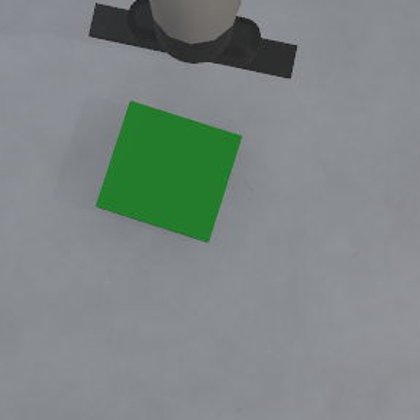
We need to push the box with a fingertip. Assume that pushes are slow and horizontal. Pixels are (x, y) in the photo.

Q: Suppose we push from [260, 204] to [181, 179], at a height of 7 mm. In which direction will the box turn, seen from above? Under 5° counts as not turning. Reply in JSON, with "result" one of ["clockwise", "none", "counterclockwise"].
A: {"result": "none"}
